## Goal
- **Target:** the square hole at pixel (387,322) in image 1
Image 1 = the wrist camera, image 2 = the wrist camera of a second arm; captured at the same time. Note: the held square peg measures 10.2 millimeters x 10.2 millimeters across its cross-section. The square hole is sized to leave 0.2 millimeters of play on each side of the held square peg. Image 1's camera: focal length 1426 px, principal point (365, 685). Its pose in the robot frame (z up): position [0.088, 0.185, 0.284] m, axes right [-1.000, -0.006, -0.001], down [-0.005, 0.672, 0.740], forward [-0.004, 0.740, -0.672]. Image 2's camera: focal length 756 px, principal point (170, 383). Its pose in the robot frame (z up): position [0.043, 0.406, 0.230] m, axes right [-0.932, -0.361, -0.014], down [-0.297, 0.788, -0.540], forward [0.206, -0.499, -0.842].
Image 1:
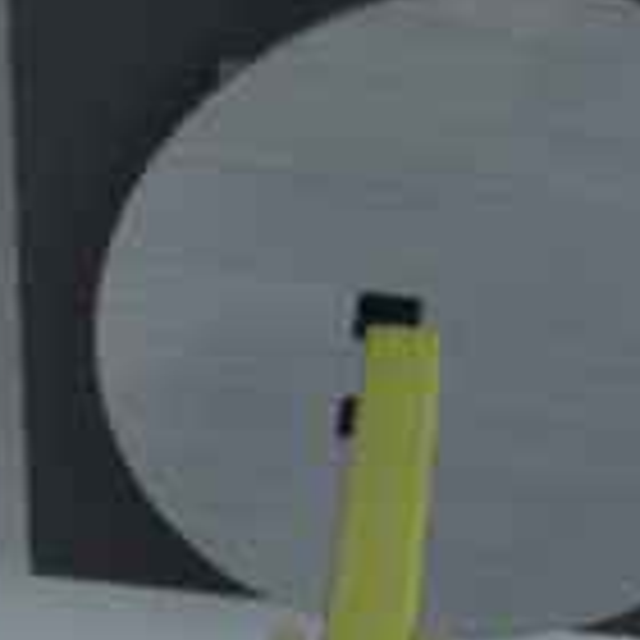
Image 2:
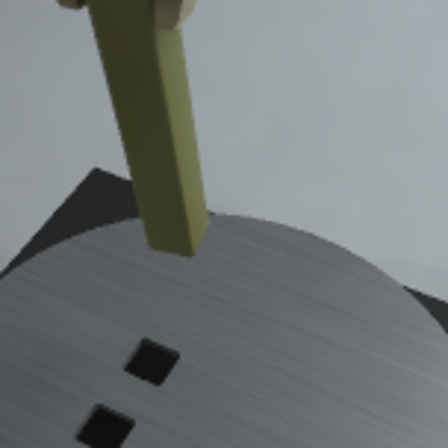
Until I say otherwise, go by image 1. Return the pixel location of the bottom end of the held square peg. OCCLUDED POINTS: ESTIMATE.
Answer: (403, 354)

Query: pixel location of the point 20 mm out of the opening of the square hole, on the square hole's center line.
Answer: (388, 397)

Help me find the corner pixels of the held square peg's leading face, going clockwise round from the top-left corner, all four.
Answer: (371, 326), (436, 330), (434, 381), (370, 376)

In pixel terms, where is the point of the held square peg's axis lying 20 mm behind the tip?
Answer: (390, 453)

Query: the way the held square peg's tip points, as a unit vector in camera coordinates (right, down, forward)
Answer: [0.10, -0.80, 0.59]

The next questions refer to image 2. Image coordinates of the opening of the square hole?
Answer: (151, 361)

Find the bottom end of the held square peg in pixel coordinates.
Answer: (179, 236)

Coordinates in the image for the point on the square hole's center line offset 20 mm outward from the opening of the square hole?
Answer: (147, 307)

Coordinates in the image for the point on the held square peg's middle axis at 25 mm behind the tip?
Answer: (160, 145)

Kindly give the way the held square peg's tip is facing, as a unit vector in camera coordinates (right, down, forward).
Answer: [0.14, 0.49, 0.86]

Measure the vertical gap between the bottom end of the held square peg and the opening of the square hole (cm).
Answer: 2.84 cm

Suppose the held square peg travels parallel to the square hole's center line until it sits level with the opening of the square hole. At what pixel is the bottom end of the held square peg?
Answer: (179, 319)

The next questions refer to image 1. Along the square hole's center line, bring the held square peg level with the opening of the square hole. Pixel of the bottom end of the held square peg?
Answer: (400, 246)

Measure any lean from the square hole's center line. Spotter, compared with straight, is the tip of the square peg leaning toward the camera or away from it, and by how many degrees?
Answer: Toward the camera, 5°

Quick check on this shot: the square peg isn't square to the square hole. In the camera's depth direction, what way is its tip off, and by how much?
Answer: Toward the camera, 5°

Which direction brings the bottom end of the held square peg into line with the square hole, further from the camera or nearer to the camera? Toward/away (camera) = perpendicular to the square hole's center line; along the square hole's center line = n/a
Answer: Further

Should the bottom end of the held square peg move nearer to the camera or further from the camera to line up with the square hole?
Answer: Further

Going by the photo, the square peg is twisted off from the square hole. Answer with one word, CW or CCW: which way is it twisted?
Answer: CCW

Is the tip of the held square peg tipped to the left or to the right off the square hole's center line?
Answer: Right

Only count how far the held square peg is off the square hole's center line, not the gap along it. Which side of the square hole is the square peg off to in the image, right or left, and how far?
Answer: Right, 2.3 mm

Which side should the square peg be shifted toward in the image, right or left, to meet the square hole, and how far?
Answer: Left, 2.3 mm

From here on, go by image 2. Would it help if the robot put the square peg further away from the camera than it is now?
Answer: No

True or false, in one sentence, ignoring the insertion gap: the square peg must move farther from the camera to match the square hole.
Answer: False, it must not move farther from the camera.
